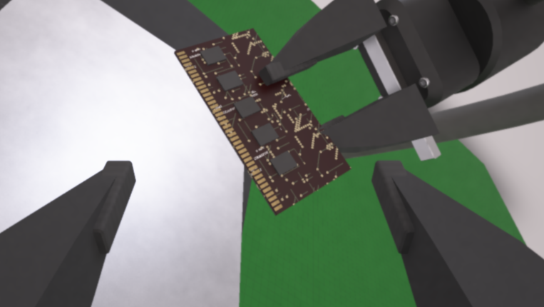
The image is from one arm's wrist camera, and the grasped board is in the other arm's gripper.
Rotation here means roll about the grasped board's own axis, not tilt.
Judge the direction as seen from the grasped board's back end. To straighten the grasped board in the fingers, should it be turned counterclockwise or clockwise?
Counterclockwise
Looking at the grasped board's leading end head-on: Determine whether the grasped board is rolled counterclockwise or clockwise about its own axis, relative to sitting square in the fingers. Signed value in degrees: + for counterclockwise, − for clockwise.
14
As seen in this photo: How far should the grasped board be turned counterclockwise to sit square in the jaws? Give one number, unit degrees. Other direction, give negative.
-14
